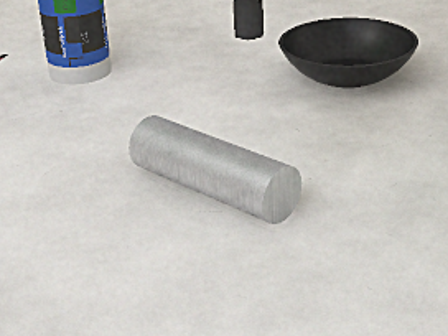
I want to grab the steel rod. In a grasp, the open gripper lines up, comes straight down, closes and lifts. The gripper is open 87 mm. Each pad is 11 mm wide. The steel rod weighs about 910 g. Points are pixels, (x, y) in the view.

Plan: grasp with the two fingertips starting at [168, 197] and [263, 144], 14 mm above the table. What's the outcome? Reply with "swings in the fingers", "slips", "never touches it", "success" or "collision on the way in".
success
